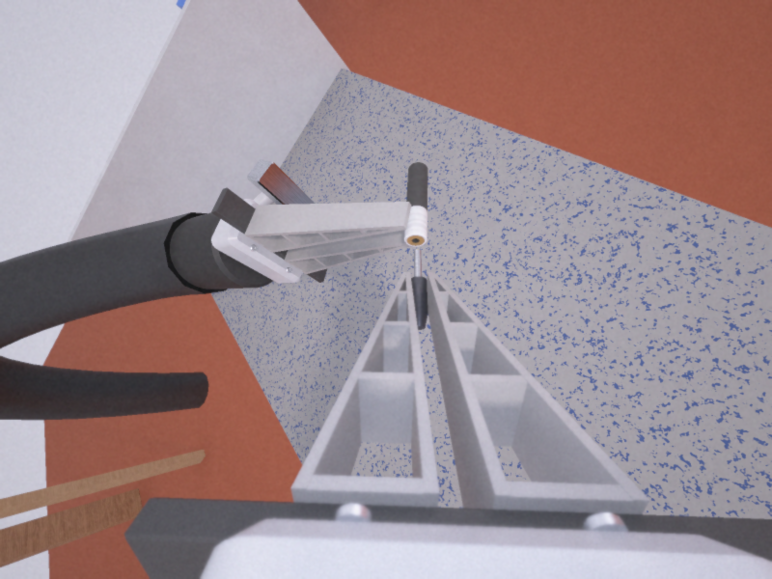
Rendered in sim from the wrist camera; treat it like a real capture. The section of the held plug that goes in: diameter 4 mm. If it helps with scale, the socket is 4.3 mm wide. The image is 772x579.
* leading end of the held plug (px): (417, 250)
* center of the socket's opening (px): (415, 240)
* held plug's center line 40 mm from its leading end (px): (419, 321)
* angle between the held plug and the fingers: 40°
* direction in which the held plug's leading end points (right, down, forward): [0.03, -0.90, 0.43]
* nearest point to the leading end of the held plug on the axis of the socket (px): (415, 250)
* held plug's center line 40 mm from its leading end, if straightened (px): (415, 321)
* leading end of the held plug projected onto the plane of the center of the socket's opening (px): (417, 240)
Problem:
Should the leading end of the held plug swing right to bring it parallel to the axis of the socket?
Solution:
yes
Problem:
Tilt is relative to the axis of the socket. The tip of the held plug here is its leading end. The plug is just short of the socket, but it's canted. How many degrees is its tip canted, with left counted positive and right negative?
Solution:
+3°
